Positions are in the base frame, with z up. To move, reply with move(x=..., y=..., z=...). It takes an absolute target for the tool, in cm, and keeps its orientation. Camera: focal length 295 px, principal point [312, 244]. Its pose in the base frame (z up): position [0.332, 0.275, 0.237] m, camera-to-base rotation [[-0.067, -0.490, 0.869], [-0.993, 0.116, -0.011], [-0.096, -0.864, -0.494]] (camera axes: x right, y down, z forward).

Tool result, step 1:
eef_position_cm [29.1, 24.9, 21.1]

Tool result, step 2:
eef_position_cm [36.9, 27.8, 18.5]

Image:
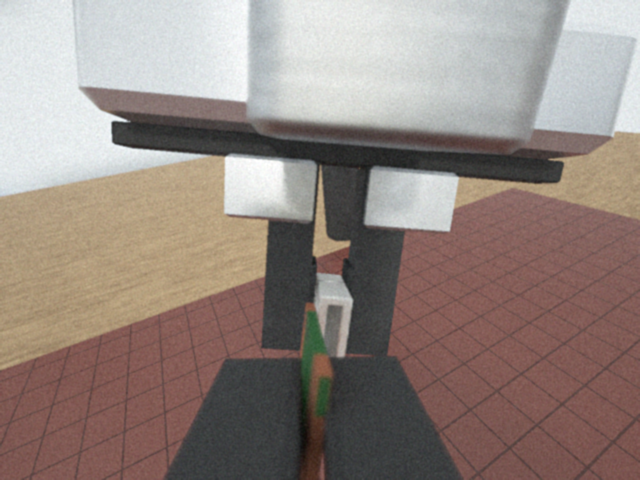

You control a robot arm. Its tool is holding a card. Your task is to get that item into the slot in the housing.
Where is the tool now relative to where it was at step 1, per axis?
[7.8, 2.9, -2.6]
